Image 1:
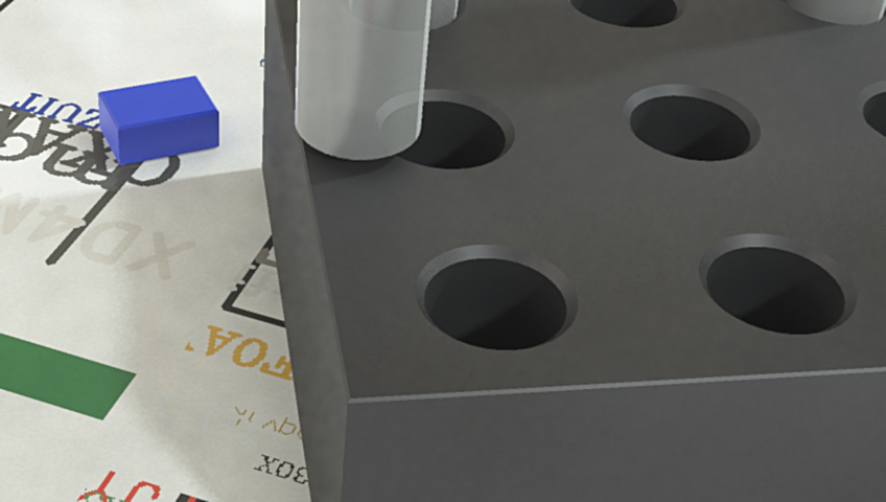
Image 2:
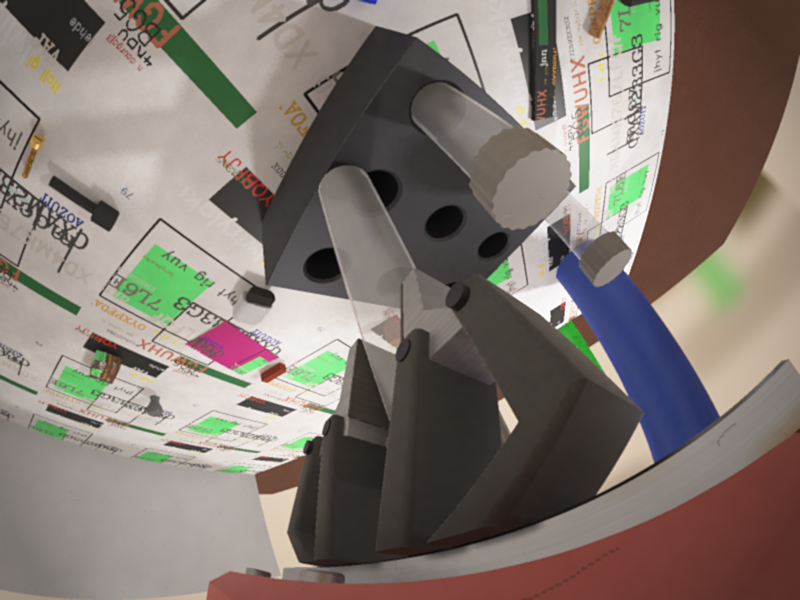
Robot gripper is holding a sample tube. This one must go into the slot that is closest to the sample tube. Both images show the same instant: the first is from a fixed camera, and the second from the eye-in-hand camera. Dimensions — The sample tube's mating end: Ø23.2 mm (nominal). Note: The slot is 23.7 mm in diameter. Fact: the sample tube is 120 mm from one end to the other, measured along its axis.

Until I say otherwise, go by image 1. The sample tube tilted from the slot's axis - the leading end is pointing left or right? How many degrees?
0.5 degrees right

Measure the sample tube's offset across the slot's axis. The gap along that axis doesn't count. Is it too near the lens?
Yes

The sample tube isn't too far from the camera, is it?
No, it isn't.
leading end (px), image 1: (357, 127)
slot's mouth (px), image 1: (444, 127)
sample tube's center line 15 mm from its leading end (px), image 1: (361, 57)
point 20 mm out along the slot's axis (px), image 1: (453, 35)
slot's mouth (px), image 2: (375, 194)
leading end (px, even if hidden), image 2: (344, 187)
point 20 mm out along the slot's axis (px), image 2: (388, 218)
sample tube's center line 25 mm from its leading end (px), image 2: (357, 220)
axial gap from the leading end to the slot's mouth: 2 mm
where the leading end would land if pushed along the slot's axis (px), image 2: (343, 185)
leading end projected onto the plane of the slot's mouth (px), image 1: (357, 135)
